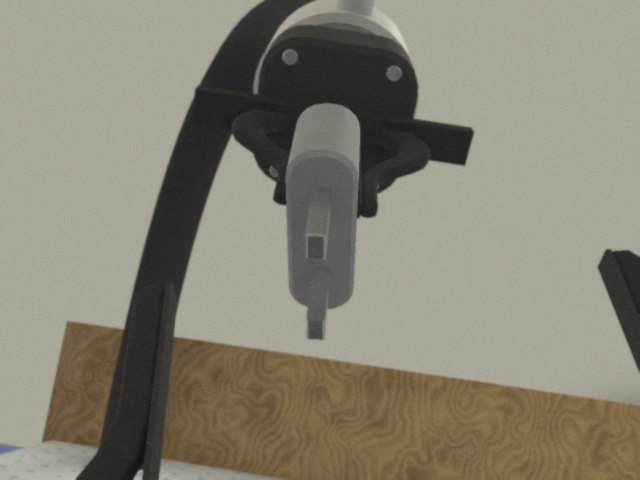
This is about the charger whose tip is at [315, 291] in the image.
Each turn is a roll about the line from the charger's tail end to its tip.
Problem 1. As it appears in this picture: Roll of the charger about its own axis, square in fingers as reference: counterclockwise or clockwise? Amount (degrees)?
7° counterclockwise

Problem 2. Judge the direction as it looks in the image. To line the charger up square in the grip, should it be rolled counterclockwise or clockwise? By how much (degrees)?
7° clockwise
